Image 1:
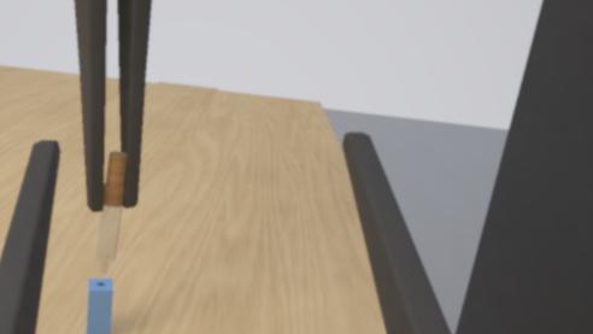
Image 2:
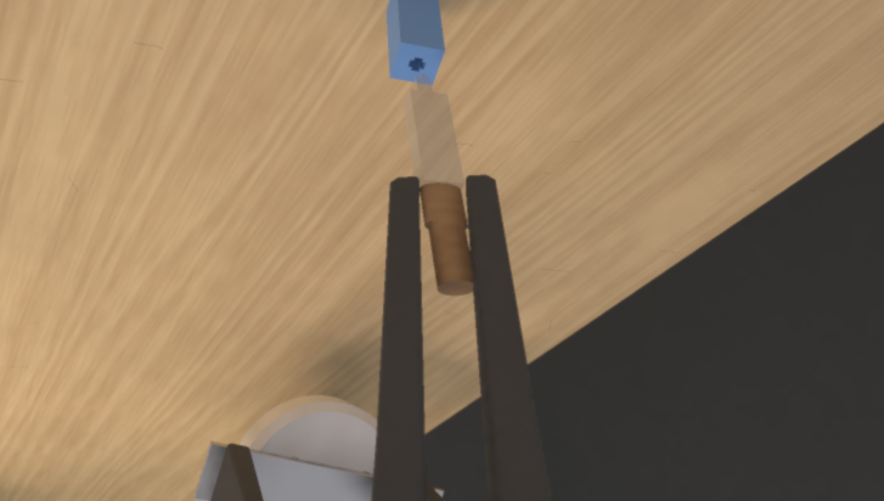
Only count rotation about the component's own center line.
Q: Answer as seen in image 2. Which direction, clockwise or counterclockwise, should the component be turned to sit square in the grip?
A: Counterclockwise
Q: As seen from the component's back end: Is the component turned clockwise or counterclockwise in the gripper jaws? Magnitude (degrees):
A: Clockwise, 17 deg
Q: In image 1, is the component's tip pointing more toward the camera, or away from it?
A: Away
